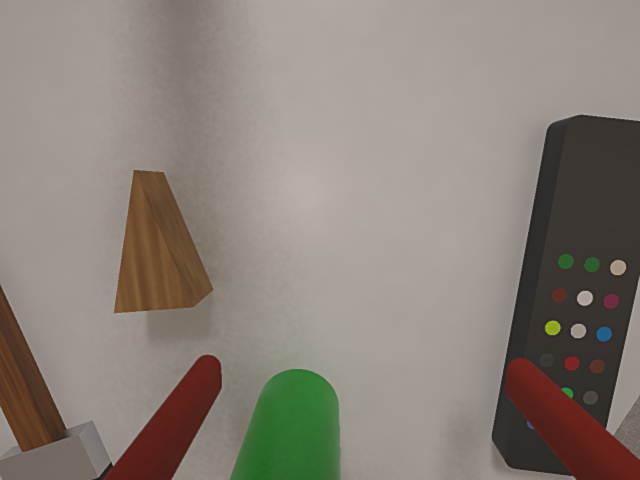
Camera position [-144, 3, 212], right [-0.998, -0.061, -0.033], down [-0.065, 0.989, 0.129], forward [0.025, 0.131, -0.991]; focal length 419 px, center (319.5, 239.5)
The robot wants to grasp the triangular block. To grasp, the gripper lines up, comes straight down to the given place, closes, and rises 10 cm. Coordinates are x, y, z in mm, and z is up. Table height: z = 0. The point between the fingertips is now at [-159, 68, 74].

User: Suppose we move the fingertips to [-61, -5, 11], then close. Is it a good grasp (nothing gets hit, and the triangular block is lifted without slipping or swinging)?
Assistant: No
